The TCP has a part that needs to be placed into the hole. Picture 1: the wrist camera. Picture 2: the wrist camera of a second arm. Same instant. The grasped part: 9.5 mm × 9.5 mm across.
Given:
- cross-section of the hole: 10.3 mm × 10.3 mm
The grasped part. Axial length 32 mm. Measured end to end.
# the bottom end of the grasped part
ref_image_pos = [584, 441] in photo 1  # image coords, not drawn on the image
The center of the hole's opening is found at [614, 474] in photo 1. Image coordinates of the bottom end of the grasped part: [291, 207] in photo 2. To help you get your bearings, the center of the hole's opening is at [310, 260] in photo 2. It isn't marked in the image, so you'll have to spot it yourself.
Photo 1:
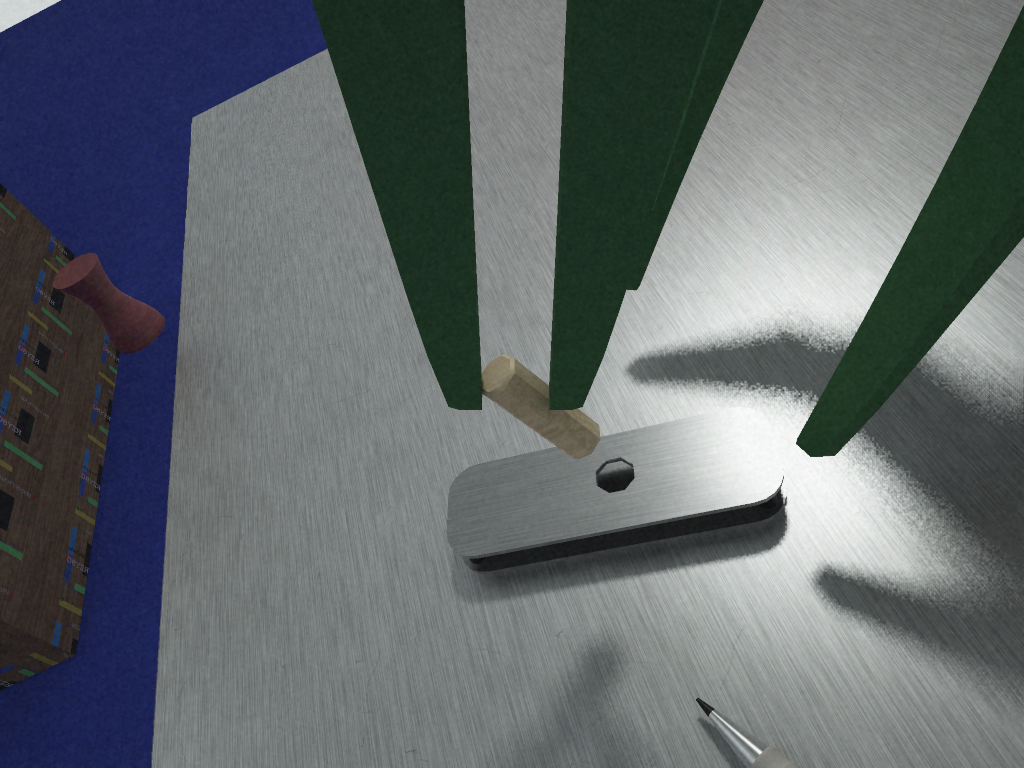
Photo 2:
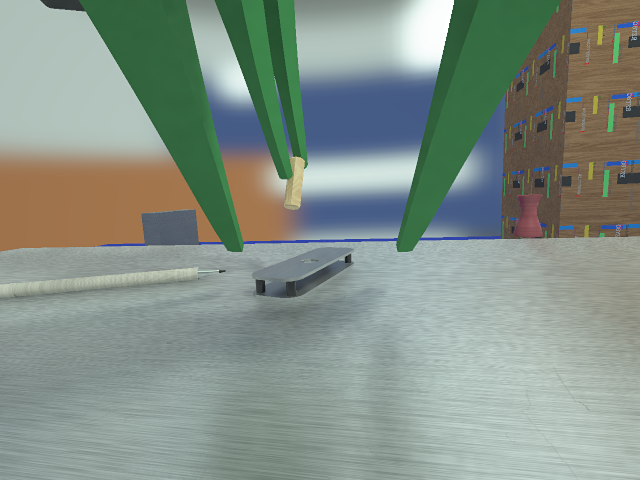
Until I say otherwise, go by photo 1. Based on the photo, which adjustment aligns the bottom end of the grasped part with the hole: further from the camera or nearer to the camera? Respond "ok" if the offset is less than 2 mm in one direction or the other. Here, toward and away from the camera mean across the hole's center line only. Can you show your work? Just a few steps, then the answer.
Photo 1: tip at [584, 441], hole at [614, 474]
Photo 2: tip at [291, 207], hole at [310, 260]
Let g be the gap along the axis, d the offset away from photo 1's camera, and s the offset to the right in photo 1
s ≈ -3.1 mm
In photo 1 it looks 9.9 mm out along the axis: 0.57 g + 0.82 d + 0.01 s = 9.9
In photo 2 it looks 33.3 mm out along the axis: 0.98 g - 0.04 d - 0.19 s = 33.3
Solving: g = 32.9 mm, d = -10.8 mm
=> further
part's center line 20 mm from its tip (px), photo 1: [531, 400]
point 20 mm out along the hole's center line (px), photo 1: [595, 433]
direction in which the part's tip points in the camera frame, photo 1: [0.63, 0.48, 0.60]
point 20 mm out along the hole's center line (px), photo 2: [308, 228]
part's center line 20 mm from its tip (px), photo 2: [295, 177]
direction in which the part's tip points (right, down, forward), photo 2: [-0.09, 0.98, -0.18]
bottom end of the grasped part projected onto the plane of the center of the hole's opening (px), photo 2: [294, 259]
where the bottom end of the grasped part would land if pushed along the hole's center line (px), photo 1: [618, 510]
